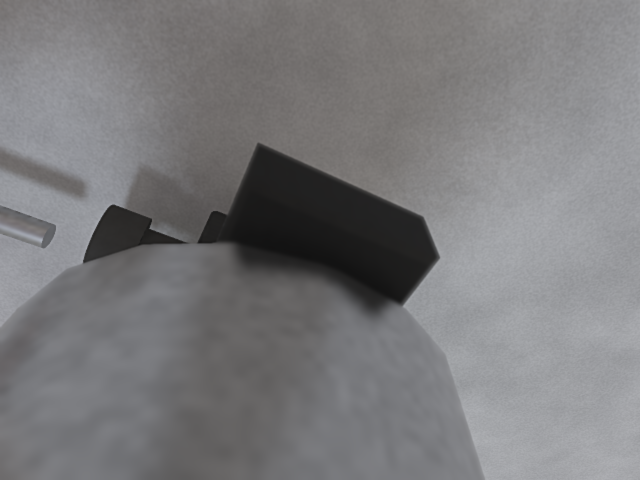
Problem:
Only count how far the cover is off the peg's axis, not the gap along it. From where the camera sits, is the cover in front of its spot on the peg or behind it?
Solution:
in front

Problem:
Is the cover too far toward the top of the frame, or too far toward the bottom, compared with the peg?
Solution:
Too far toward the top

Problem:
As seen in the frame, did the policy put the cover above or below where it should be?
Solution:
Above

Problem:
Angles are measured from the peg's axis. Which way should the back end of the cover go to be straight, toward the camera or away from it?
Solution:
Toward the camera, by 4.3°.
